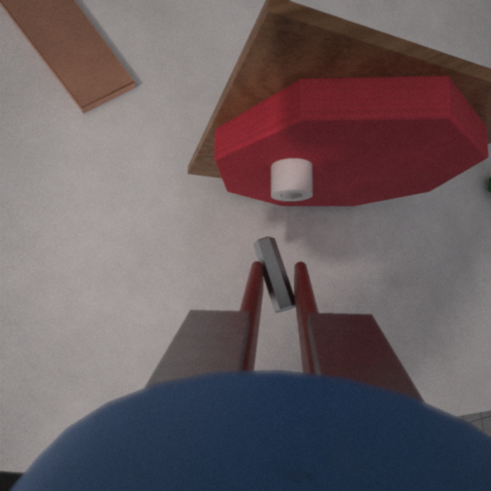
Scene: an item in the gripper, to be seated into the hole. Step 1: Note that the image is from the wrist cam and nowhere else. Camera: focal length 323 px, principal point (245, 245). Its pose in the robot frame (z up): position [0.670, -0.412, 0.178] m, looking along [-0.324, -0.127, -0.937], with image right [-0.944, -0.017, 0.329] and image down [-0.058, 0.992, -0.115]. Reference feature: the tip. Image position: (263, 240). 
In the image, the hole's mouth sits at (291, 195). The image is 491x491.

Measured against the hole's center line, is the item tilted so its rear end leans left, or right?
Right
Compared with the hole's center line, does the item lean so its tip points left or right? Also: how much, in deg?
18.2° left
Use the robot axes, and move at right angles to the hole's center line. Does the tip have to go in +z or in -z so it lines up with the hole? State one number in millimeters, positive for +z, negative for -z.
11
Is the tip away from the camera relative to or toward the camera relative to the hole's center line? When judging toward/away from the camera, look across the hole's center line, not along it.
Away
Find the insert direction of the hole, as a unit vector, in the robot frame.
[0.00, -1.00, 0.00]
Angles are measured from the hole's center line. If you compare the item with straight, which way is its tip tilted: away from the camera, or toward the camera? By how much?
Away from the camera, 8.9 degrees
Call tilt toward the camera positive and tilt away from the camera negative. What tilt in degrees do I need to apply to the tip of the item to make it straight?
+8.9°
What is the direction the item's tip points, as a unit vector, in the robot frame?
[0.22, -0.94, -0.26]
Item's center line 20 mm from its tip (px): (278, 285)
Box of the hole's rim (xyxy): [280, 192, 302, 198]
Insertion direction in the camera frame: [0.02, -0.99, 0.13]
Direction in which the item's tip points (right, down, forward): [-0.28, -0.91, 0.30]
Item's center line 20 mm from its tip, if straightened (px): (263, 288)
